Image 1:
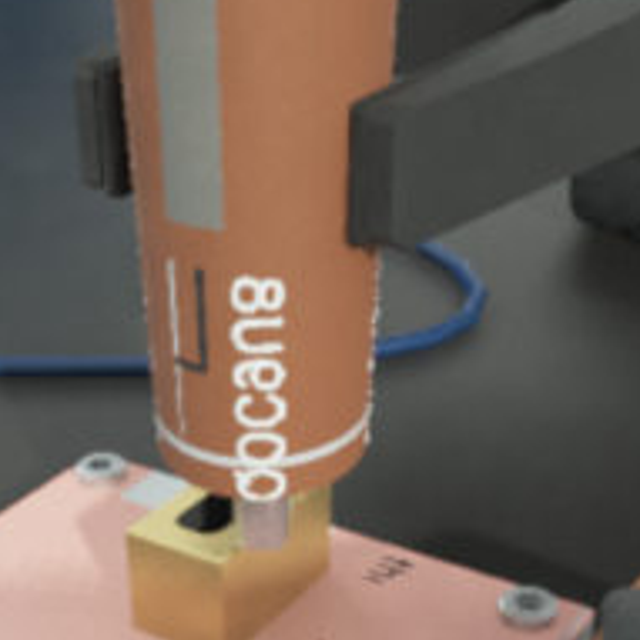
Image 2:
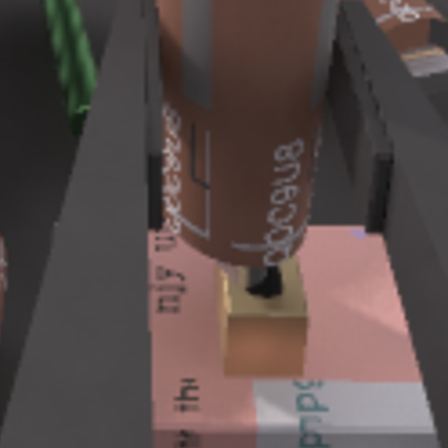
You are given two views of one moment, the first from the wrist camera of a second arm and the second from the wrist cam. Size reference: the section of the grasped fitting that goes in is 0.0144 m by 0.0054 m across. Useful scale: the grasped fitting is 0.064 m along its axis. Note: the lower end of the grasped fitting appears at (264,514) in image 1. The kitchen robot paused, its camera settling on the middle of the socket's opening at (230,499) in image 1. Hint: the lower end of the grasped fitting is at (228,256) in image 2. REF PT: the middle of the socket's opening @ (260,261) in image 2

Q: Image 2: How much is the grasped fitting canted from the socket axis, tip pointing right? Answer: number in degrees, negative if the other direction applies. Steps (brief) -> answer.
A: Tip at (228,256)
30 mm back along its center line: (238,94)
If it were straight, that would be at (238,94)
The difference has a component of 0.0 px left
At about 6.94 px/mm, that's 0.0 / 6.94 = 0.0 mm
Its tail end leans asin(0.0 / 30) = 0° that way
=> 0
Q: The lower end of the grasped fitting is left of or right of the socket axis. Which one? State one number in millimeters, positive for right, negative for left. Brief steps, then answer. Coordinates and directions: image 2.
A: Tip at (228,256), socket at (260,261)
Gap along the axis ≈ 0.1 mm
Pushed straight in, it lands at (228,256)
Its miss has a component of 32.2 px left
Scale that way ≈ 6.47 px/mm
Offset = 32.2 / 6.47 = 5.0 mm
=> -5.0
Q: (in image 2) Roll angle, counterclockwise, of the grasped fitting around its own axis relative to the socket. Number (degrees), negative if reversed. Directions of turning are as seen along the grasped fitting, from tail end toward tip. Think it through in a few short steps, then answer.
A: Across its tip, its midline runs from (214,261) to (242,250)
Matched to the socket, that would run from (212,256) to (245,256)
So it's rolled about 29° counterclockwise
=> 29
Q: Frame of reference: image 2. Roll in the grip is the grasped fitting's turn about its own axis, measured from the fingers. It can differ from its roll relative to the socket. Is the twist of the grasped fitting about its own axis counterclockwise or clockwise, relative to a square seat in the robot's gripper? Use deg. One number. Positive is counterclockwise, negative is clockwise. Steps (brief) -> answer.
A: Across its tip, its midline runs from (214,261) to (242,250)
Square in the fingers, that would run from (212,256) to (245,256)
So it's rolled about 29° counterclockwise
=> 29
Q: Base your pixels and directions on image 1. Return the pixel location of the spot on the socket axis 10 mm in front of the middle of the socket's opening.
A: (228,414)
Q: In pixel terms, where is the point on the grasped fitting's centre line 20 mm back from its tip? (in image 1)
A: (261,334)
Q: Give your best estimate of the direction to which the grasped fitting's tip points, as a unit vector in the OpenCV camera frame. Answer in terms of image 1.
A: [0.04, 0.82, 0.58]
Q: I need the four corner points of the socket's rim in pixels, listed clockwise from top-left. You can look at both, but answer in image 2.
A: (237,228), (273,228), (285,298), (246,297)
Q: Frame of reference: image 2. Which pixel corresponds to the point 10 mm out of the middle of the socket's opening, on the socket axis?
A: (264,210)
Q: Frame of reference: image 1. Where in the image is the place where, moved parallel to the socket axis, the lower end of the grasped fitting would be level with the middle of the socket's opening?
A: (264,516)
